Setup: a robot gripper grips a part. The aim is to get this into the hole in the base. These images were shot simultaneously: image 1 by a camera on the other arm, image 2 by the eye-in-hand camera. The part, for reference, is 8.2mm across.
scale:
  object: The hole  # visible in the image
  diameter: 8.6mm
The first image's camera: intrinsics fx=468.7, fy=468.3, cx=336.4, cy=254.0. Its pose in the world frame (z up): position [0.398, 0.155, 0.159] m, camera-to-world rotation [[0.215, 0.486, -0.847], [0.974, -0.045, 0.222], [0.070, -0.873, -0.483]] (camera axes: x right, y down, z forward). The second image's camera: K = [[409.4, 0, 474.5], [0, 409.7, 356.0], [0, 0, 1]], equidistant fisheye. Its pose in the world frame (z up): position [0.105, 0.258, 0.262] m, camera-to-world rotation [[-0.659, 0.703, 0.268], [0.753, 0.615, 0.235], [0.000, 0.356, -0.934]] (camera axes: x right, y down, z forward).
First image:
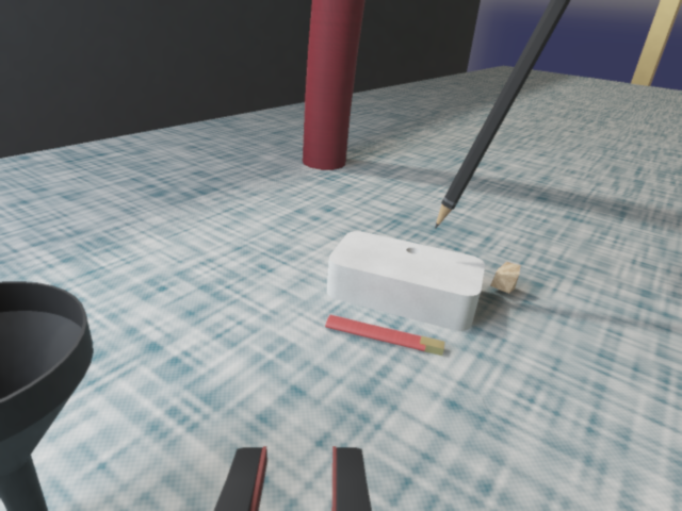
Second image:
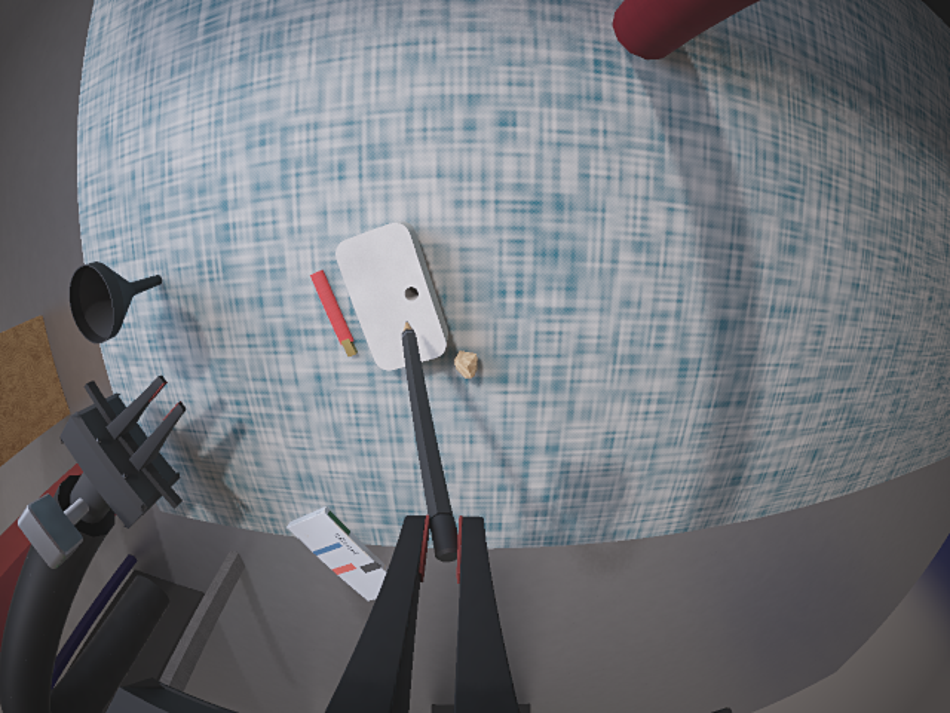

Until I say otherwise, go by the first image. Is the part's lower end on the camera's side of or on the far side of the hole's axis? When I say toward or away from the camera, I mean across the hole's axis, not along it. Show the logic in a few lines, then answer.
The first image: leading end at (435, 228), hole at (413, 250)
The second image: leading end at (406, 321), hole at (411, 293)
Let g be the gap along the axis, d the offset away from the first image's camera, and s the offset to the right in the first image
s ≈ 10.3 mm
In the first image it looks 14.5 mm out along the axis: 0.89 g + 0.46 d - 0.01 s = 14.5
In the second image it looks 13.8 mm out along the axis: 0.26 g - 0.83 d + 0.49 s = 13.8
Solving: g = 18.8 mm, d = -4.7 mm
Answer: camera's side
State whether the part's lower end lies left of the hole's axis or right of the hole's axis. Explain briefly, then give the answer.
Leading end at (435, 228), hole at (413, 250)
Gap along the axis ≈ 18.8 mm
Pushed straight in, it lands at (429, 257)
Its miss has a component of 17.5 px right
Scale that way ≈ 1.7 px/mm
Offset = 17.5 / 1.7 = 10.3 mm
Answer: right
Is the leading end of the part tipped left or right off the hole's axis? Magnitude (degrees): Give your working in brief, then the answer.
Leading end at (435, 228)
50 mm back along its center line: (479, 148)
If it were straight, that would be at (451, 142)
The difference has a component of 29.0 px right
At about 1.96 px/mm, that's 29.0 / 1.96 = 14.8 mm
Its tail end leans asin(14.8 / 50) = 17° that way, so its leading end points left
Answer: left, 17°
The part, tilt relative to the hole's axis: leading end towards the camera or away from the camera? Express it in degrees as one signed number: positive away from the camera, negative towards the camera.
-7
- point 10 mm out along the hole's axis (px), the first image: (415, 235)
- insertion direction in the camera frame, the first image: [-0.07, 0.87, 0.48]
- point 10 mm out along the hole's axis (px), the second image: (408, 297)
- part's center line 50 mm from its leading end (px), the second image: (415, 374)
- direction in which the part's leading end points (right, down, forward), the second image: [-0.21, -0.55, 0.80]
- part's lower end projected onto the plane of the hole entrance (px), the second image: (411, 312)
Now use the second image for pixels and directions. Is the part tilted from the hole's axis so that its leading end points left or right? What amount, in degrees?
left, 12°
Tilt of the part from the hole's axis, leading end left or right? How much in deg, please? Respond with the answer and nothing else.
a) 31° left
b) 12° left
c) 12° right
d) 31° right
b
